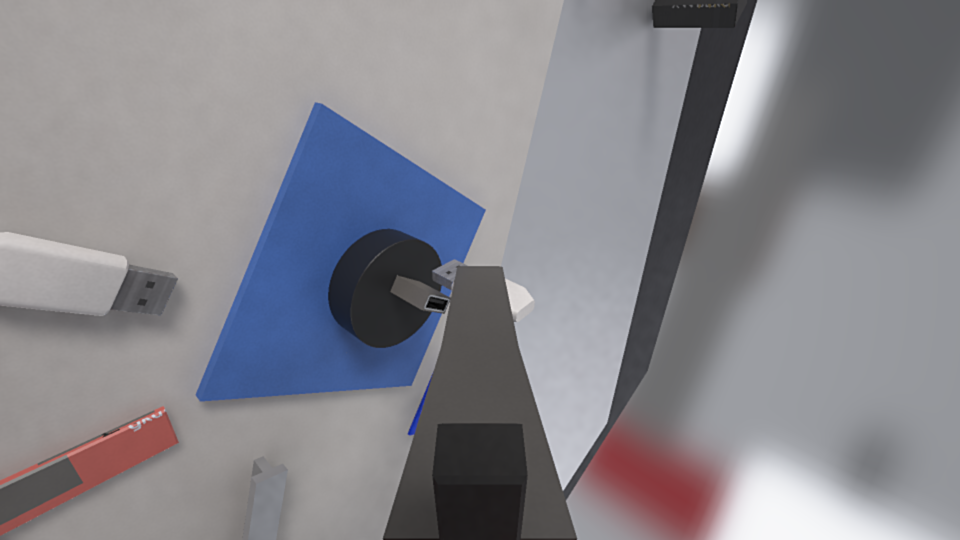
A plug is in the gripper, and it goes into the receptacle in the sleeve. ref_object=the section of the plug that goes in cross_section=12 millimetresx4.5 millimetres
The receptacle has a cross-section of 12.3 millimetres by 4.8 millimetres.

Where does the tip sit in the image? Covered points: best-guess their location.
(443, 269)
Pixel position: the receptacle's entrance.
(437, 303)
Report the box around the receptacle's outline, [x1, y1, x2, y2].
[425, 296, 448, 311]
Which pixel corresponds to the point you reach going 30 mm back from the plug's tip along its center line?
(503, 300)
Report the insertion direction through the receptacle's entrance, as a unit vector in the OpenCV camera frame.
[-0.76, -0.34, 0.55]
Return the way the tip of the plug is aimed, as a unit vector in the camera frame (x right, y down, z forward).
[-0.75, -0.35, 0.57]
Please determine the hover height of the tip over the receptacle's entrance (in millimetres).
0.3 mm
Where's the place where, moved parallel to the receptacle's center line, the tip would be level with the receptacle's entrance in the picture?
(442, 269)
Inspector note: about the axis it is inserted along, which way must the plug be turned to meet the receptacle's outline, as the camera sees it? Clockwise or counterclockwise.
clockwise
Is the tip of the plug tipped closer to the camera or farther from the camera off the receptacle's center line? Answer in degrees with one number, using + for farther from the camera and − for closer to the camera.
1
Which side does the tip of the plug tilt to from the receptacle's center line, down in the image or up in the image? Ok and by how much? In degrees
Up, 1 deg
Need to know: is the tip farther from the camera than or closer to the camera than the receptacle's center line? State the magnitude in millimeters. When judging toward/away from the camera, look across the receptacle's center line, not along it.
Closer, 6.9 mm
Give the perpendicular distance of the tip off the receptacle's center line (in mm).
14.8 mm
